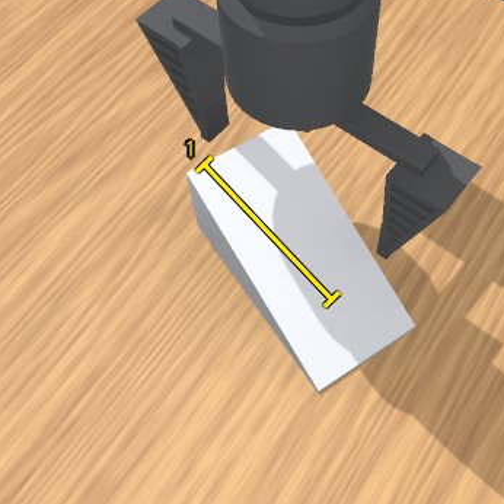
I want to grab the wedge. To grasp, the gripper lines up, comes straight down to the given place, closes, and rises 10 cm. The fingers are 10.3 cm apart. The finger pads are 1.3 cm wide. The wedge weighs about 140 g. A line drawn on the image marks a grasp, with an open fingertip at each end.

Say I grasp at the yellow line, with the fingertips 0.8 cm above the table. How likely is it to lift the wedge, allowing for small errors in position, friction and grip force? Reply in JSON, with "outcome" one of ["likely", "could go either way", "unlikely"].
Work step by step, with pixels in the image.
Open fingertips: (204, 164) and (331, 299)
Way in: a finger hits the wedge at (344, 284).
Answer: {"outcome": "unlikely"}
